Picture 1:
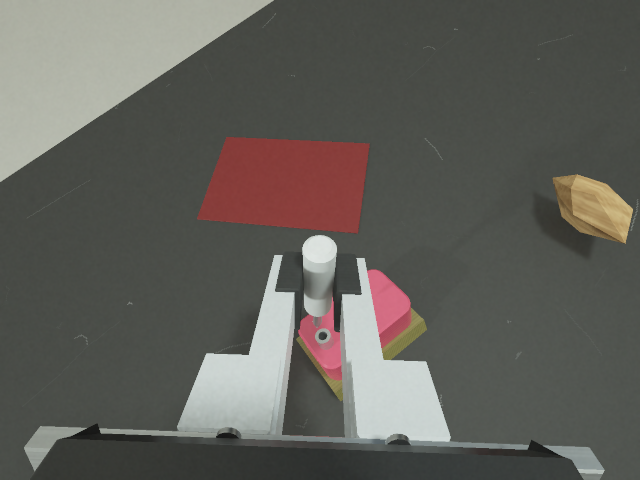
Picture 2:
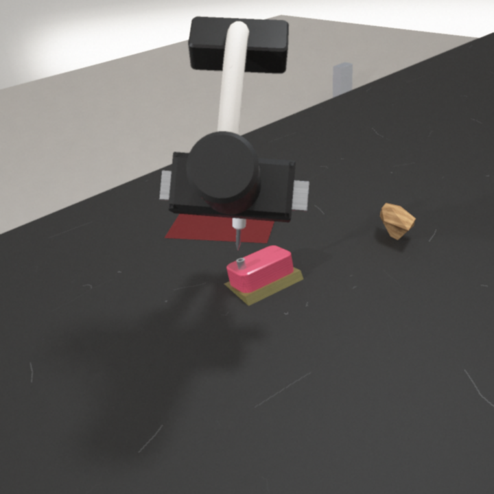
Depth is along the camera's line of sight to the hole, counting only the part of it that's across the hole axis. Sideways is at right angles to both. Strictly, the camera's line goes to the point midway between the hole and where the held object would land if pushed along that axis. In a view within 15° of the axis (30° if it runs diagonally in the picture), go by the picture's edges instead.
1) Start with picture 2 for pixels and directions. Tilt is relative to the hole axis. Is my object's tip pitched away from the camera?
Yes.
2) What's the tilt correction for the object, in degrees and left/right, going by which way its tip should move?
14° right
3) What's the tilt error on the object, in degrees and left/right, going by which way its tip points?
14° left
